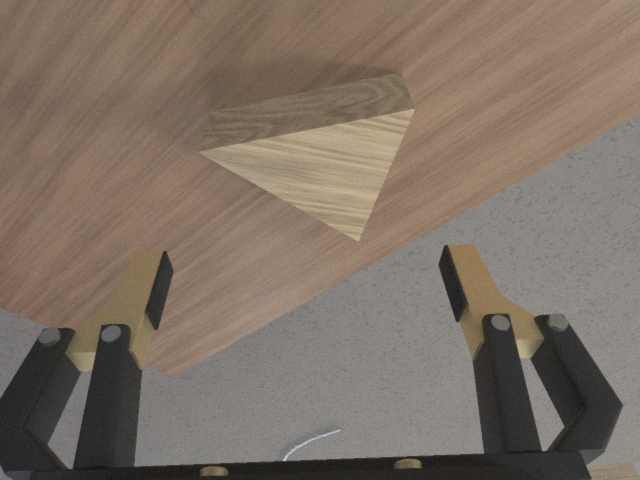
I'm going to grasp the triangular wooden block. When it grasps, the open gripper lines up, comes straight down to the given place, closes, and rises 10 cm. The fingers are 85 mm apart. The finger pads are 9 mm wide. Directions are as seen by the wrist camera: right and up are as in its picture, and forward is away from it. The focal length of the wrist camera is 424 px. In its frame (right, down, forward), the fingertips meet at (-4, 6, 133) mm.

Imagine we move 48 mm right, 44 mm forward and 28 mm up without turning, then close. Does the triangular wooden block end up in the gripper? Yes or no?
No

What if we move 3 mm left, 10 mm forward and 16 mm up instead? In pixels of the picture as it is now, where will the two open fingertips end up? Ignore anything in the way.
(170, 213) and (422, 208)

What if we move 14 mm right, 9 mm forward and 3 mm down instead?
(221, 267) and (472, 262)

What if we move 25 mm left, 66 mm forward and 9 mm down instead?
(167, 274) and (348, 269)

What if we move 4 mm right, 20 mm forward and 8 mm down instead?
(203, 280) and (437, 274)

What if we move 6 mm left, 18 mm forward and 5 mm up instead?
(171, 245) and (409, 240)

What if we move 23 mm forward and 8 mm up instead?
(192, 235) and (423, 231)

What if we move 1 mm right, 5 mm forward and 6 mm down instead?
(179, 279) and (439, 273)

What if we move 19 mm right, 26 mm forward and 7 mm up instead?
(245, 239) and (471, 234)
